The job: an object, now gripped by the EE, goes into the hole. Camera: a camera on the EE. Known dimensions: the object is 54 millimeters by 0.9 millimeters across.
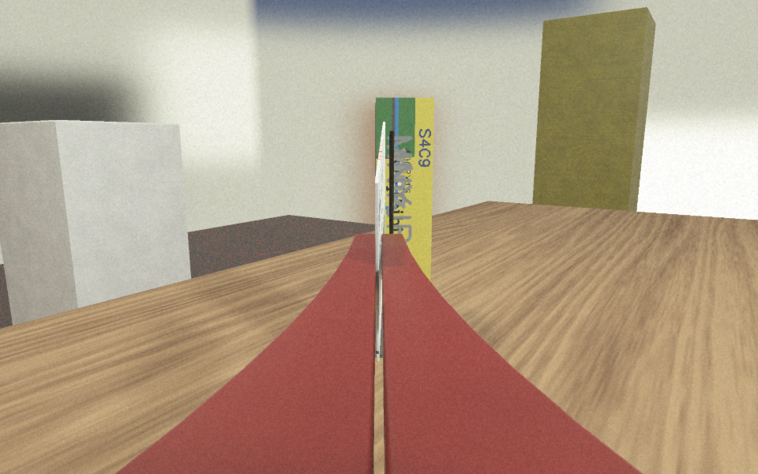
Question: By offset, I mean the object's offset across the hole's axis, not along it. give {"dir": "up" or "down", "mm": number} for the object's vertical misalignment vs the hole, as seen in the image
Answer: {"dir": "up", "mm": 3.6}
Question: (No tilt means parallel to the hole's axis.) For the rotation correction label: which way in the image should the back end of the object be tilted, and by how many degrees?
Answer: Right, 2°
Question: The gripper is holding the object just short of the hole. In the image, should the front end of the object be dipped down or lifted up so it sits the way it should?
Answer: down
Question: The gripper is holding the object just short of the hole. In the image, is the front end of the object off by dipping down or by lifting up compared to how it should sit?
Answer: up
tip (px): (384, 185)
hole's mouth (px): (391, 184)
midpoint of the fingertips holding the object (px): (379, 241)
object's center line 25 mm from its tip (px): (382, 204)
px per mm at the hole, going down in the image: 1.9
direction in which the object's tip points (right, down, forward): [0.03, -0.39, 0.92]
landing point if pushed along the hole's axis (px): (383, 177)
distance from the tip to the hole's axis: 5.7 mm
